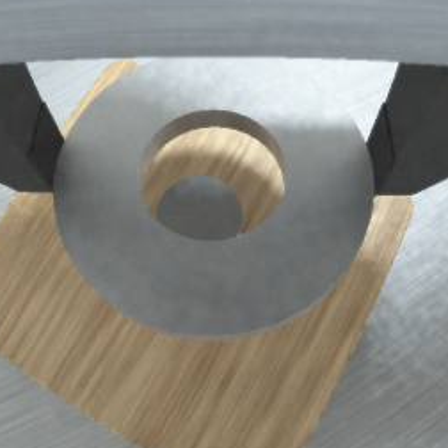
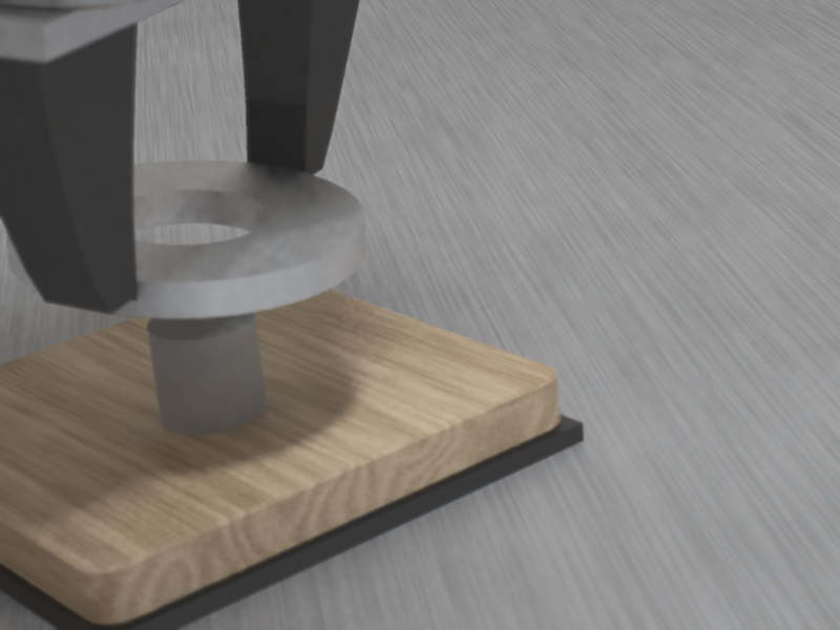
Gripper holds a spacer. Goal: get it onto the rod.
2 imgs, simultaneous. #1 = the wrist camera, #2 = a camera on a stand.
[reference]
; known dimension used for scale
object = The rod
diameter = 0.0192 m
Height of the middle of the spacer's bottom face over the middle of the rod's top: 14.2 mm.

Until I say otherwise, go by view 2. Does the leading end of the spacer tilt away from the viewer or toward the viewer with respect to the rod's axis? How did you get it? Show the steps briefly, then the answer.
If it were straight, the spacer would be seen about 72° from end-on
It's seen about 69° from end-on
Its upper end leans 72 - 69 = 3° toward the viewer, so its leading end points away from the viewer
So: Away

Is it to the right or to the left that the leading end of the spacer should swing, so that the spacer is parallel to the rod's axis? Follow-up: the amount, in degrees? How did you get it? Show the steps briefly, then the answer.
Leading end at [188, 251]
10 mm back along its center line: [186, 195]
If it were straight, that would be at [180, 195]
The difference has a component of 5.8 px to the right
At about 5.93 px/mm, that's 5.8 / 5.93 = 1.0 mm
Its upper end leans asin(1.0 / 10) = 6° that way, so its leading end points to the left
So: Right, 6 degrees

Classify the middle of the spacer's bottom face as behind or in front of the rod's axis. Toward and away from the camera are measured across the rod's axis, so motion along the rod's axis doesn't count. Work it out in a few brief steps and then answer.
View 2: leading end at [188, 251], rod at [201, 319]
View 1: leading end at [213, 186], rod at [199, 215]
Let g be the gap along the axis, d the offset away from view 2's camera, and s the offset to the right in view 2
s ≈ -0.5 mm
In view 2 it looks 12.0 mm out along the axis: 0.94 g + 0.35 d = 12.0
In view 1 it looks 3.8 mm across the axis (right is positive): -0.95 d - 0.31 s = 3.8
Solving: g = 14.2 mm, d = -3.8 mm
So: In front
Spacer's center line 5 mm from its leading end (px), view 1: [212, 173]
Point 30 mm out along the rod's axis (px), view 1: [188, 160]
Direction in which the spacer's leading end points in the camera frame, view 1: [-0.02, 0.50, 0.87]
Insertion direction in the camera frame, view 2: [0.09, 0.93, 0.36]
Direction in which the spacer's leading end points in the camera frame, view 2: [-0.01, 0.92, 0.39]
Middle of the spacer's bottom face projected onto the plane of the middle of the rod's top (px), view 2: [199, 327]
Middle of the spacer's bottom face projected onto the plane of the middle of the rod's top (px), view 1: [215, 208]

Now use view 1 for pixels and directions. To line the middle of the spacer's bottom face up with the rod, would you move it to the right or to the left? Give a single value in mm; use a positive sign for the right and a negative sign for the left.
-3.8

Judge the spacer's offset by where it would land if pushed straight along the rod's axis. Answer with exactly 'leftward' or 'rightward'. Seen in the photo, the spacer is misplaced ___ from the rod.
rightward
